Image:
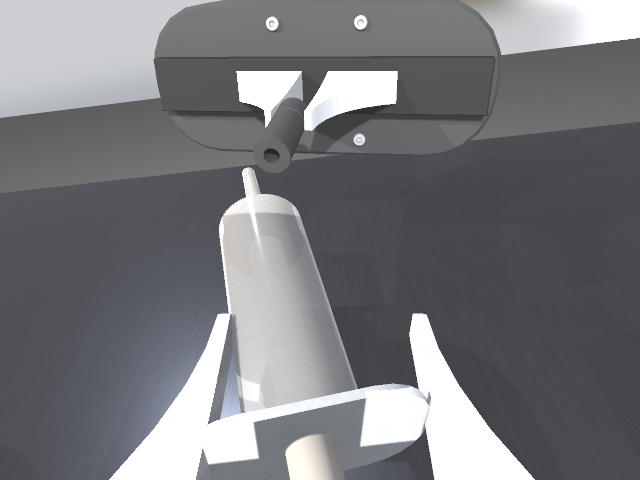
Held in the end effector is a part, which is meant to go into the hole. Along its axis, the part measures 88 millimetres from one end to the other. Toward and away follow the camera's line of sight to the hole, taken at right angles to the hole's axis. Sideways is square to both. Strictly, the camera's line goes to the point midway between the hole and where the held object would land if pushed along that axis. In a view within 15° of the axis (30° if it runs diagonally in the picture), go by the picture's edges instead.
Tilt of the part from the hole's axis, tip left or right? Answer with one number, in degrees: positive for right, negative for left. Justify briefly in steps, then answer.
Tip at (248, 172)
50 mm back along its center line: (282, 322)
If it were straight, that would be at (168, 313)
The difference has a component of 103.5 px right
At about 5.72 px/mm, that's 103.5 / 5.72 = 18.1 mm
Its back end leans asin(18.1 / 50) = 21° that way, so its tip points left
Answer: -21
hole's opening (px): (271, 156)
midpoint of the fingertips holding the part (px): (322, 323)
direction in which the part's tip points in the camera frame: [-0.23, -0.63, 0.74]
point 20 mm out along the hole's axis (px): (251, 194)
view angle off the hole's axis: 31°
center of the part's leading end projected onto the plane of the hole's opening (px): (259, 153)
